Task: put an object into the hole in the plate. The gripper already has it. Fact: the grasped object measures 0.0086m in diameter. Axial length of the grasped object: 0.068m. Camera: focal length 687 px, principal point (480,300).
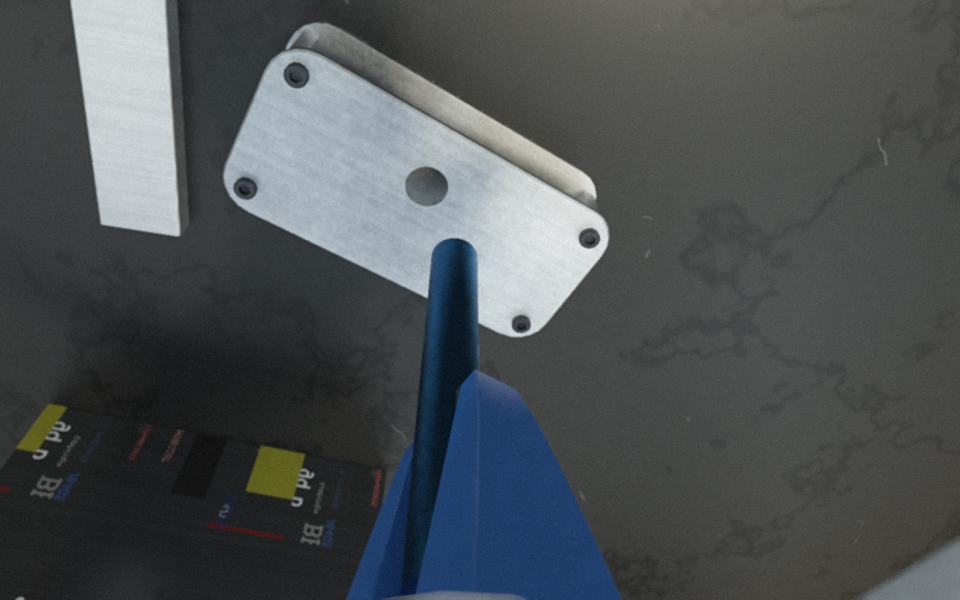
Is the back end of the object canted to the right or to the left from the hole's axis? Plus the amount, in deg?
0 degrees
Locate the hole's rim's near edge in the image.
(428,166)
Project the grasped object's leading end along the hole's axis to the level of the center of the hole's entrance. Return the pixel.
(456,205)
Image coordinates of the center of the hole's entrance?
(426,186)
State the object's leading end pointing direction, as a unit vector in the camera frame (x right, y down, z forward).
[-0.01, -0.57, 0.82]
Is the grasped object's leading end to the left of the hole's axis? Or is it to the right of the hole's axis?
right
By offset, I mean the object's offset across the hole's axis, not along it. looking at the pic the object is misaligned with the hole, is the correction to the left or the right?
to the left
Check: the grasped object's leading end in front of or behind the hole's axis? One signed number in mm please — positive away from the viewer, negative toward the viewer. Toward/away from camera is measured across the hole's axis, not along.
+4
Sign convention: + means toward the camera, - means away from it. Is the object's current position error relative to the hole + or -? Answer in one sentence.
The error is -.
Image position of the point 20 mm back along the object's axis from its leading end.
(451,322)
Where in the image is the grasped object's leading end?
(454,258)
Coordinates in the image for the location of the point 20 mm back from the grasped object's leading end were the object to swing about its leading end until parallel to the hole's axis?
(451,322)
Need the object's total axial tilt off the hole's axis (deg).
0
